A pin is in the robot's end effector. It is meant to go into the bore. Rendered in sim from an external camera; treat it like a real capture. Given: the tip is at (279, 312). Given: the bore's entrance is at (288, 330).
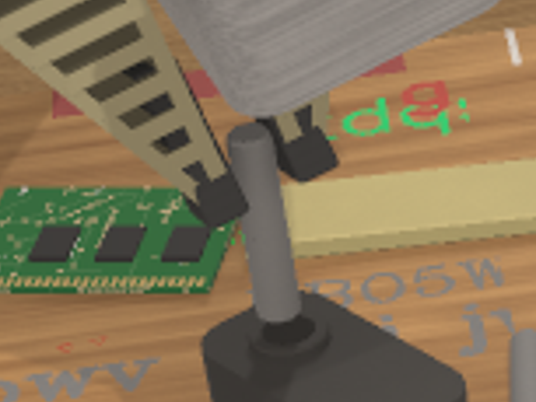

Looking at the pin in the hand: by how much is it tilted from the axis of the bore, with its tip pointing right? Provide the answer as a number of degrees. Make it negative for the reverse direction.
0
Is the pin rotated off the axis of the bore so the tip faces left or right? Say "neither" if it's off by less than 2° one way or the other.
neither
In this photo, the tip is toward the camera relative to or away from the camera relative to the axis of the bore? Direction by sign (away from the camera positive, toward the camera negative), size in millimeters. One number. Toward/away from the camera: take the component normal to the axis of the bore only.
0.8
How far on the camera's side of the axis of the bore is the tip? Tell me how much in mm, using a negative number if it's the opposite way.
-0.8
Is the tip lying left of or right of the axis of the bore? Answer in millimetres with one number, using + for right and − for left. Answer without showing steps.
-0.9
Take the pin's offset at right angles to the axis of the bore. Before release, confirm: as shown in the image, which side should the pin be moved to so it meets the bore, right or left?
Right
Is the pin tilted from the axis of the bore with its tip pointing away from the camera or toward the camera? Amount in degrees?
0°
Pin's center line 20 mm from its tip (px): (261, 207)
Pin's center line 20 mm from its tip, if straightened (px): (261, 207)
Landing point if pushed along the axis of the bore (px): (282, 328)
